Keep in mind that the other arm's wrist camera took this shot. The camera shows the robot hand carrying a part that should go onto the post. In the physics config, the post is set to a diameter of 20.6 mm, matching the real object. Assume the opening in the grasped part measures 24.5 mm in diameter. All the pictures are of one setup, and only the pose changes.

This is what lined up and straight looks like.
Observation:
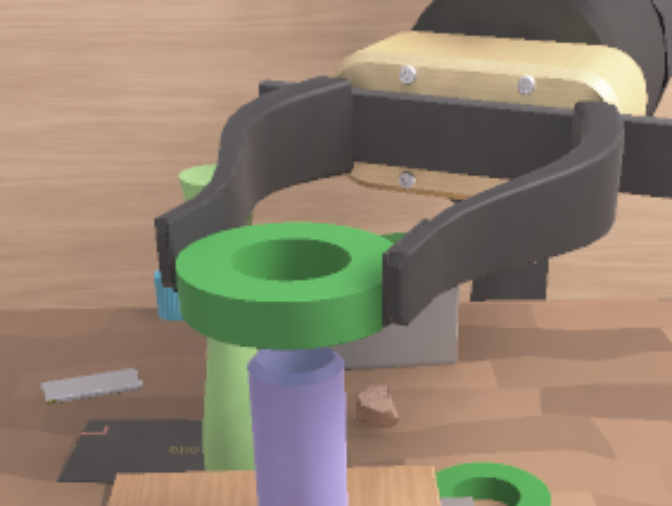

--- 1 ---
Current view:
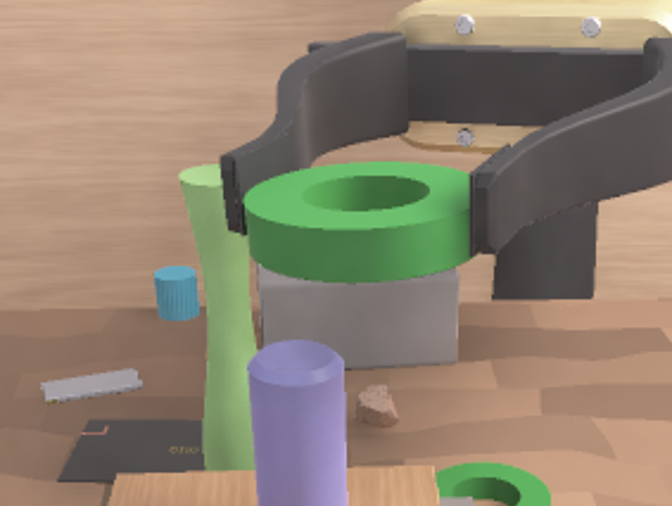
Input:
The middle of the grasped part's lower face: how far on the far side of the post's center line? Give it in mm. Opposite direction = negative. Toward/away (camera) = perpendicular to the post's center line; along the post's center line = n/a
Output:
-9
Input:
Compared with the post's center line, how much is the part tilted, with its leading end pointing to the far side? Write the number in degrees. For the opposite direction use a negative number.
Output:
-2
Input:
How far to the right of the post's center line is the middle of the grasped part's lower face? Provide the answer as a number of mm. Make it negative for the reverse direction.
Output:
15
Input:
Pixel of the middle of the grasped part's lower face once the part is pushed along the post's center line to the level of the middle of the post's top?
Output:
[369, 372]

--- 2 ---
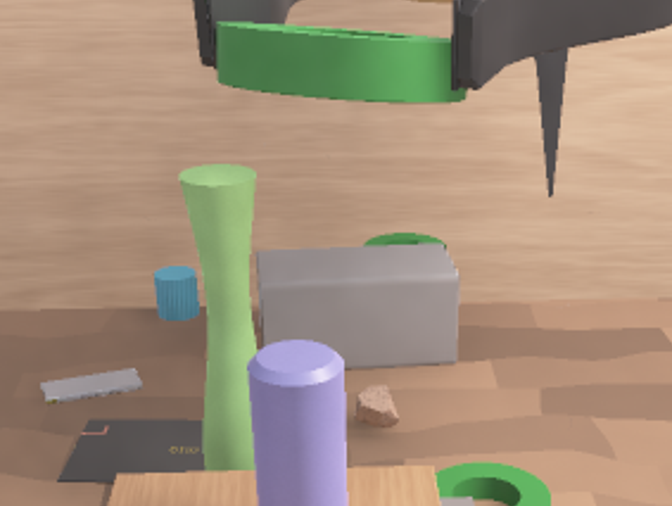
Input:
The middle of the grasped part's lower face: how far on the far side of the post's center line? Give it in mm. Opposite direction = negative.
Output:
-2
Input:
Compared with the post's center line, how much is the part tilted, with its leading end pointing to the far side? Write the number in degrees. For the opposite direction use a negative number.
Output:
-8
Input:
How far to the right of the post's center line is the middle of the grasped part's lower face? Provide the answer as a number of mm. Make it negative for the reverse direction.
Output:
11
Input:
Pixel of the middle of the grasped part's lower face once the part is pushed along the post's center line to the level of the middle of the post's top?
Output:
[348, 358]

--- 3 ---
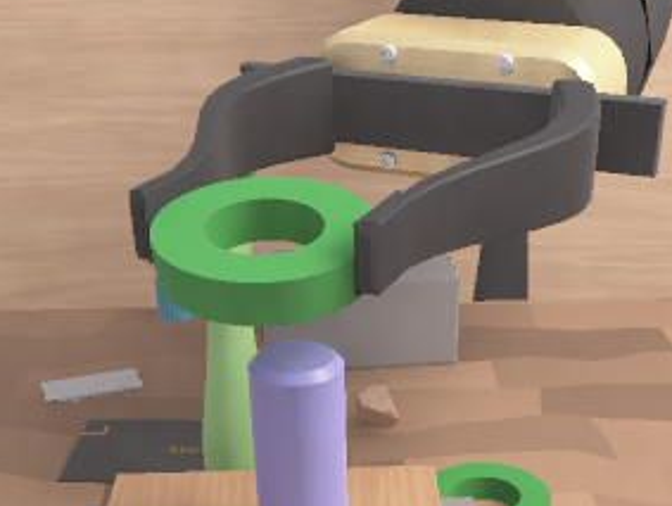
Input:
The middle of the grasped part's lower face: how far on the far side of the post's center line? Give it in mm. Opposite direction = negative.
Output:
7
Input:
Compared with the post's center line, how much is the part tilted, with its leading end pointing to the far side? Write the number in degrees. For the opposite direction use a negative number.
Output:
9
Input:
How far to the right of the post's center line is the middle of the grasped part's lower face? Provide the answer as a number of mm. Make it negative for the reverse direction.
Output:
-5
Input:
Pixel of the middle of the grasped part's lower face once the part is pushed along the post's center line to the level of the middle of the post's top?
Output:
[272, 344]

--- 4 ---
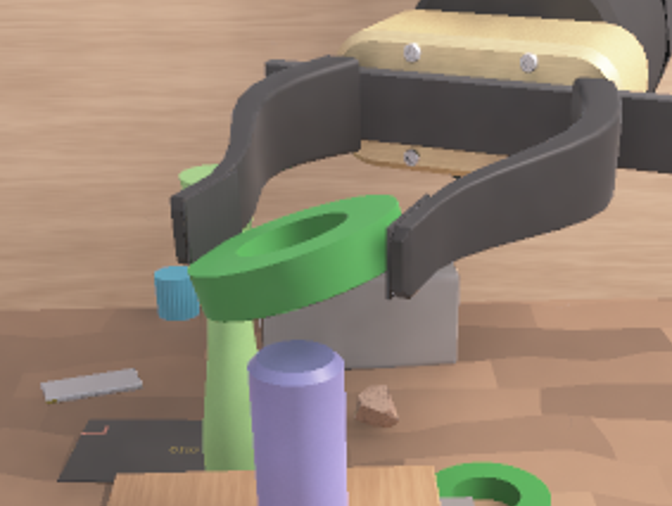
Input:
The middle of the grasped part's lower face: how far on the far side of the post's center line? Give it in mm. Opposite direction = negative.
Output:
7
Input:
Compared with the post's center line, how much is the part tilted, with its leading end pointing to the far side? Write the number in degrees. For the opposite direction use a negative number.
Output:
-8
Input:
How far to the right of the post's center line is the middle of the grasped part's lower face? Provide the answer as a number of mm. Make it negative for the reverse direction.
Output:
3
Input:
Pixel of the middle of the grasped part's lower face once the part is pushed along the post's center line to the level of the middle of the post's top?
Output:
[310, 341]

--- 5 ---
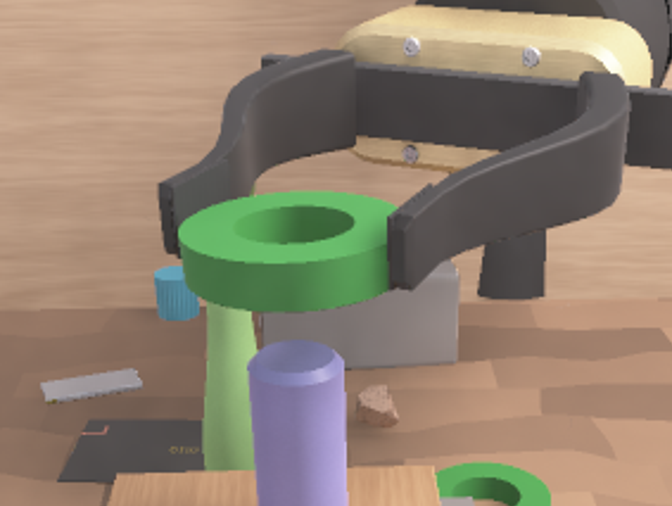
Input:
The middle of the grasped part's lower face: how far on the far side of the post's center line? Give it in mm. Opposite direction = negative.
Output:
2
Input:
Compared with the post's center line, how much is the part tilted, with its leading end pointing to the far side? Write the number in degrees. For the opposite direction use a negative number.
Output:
-1
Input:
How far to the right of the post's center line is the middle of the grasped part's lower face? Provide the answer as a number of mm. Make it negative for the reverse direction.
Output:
1
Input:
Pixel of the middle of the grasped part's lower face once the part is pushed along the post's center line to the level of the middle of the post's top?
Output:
[301, 351]
